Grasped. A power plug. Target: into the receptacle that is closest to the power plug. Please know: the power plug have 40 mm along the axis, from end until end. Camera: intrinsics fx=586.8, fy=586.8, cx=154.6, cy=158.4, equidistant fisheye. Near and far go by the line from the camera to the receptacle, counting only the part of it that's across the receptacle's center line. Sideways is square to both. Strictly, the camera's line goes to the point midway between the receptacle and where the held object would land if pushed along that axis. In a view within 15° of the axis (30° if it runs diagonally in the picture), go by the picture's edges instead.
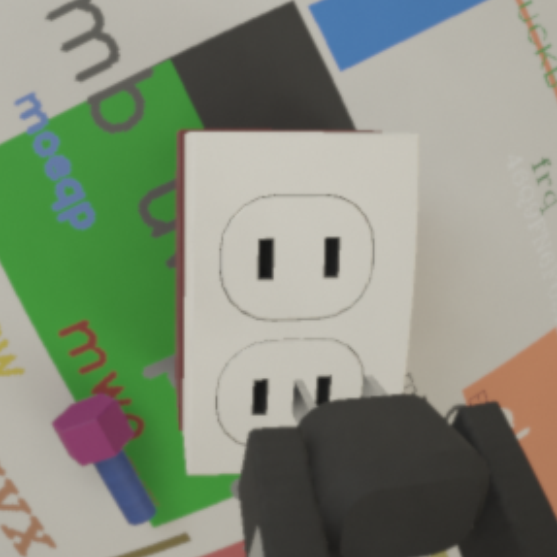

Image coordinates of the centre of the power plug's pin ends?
(331, 393)
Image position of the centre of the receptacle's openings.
(292, 395)
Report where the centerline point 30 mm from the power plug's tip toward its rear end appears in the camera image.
(386, 481)
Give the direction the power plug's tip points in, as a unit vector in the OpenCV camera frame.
[0.03, -0.02, 1.00]
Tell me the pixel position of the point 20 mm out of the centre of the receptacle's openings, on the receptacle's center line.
(317, 443)
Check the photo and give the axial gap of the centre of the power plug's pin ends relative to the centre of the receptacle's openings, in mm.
12.3 mm
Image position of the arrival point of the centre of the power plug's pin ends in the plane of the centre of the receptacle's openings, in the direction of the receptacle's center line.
(314, 368)
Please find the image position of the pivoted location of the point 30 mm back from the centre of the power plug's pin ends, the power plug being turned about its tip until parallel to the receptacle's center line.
(392, 481)
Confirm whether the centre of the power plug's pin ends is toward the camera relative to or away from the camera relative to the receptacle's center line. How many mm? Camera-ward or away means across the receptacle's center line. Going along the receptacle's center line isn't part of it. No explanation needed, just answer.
toward, 2.7 mm
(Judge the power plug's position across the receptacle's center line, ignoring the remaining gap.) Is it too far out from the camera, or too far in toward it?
Too far in toward the camera, 2.7 mm.
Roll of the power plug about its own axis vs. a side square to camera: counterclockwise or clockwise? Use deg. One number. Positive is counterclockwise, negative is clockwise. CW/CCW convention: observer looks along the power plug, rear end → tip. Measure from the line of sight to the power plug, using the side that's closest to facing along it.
-33
